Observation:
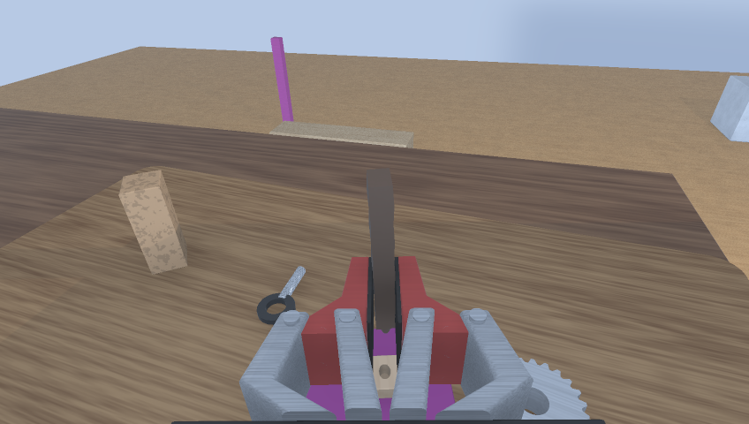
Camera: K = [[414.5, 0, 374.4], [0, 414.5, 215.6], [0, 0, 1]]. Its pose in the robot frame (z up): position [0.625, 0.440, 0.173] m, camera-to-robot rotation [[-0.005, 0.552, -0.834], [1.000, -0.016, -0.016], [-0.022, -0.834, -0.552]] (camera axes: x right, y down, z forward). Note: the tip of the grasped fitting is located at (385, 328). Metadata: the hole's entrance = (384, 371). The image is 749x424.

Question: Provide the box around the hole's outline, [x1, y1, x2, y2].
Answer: [379, 363, 390, 378]
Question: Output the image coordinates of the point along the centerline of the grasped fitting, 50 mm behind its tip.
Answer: (381, 222)
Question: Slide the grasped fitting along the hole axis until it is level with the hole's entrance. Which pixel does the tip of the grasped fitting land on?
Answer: (385, 373)
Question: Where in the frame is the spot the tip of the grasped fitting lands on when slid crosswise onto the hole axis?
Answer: (384, 325)
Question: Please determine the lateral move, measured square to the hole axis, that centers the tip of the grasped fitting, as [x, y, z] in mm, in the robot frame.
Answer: [-1.1, -0.5, 0.0]
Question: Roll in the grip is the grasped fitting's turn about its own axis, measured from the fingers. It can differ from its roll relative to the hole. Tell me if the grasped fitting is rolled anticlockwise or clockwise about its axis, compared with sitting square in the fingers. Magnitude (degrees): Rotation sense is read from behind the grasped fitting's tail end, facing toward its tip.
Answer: anticlockwise, 4.9 degrees
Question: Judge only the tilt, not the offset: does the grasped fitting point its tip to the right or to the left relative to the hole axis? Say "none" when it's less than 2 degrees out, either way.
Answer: none
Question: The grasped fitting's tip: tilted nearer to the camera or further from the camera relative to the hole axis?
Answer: further
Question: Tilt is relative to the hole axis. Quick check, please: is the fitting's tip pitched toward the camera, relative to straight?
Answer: No
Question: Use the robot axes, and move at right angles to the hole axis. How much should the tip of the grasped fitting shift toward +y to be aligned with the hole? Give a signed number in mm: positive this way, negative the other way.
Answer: 0
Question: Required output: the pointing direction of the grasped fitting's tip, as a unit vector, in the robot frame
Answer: [-0.09, 0.02, -1.00]
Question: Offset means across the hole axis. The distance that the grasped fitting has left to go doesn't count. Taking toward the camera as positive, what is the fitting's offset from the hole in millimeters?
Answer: 1 mm
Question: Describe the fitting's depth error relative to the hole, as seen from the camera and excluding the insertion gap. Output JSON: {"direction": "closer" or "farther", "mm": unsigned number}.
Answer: {"direction": "closer", "mm": 1}
